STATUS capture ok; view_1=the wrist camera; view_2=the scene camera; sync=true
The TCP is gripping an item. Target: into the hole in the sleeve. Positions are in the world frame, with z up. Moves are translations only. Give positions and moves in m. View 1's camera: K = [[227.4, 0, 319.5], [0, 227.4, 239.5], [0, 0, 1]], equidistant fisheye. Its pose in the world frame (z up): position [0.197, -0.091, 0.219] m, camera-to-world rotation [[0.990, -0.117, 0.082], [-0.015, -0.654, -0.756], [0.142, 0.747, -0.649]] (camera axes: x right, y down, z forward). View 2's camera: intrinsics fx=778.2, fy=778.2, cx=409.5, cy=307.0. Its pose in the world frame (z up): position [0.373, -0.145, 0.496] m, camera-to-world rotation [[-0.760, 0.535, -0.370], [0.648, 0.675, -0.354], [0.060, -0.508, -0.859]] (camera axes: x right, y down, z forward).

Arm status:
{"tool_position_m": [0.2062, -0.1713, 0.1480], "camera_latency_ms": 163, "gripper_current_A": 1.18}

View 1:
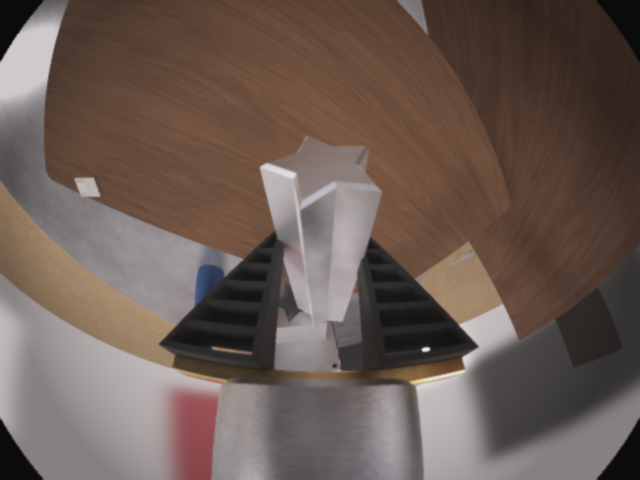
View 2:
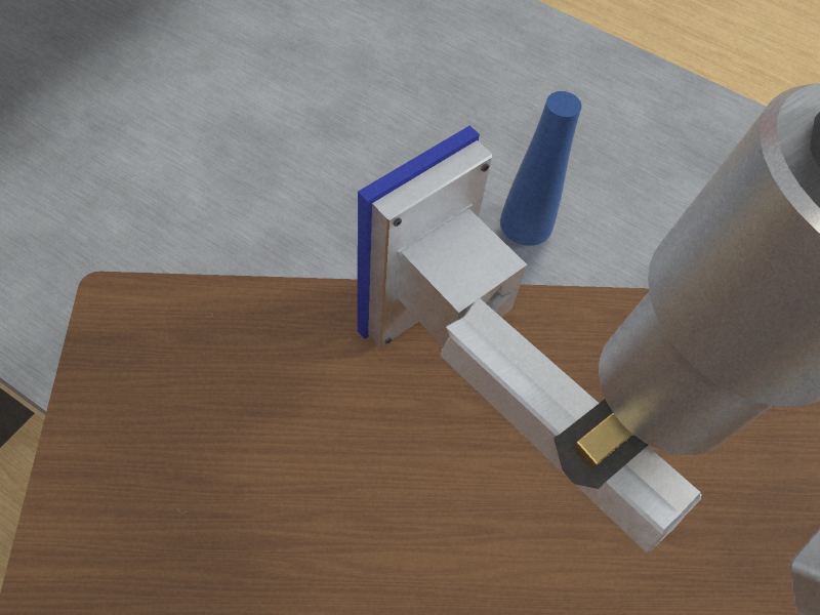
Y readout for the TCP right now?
-0.1713 m
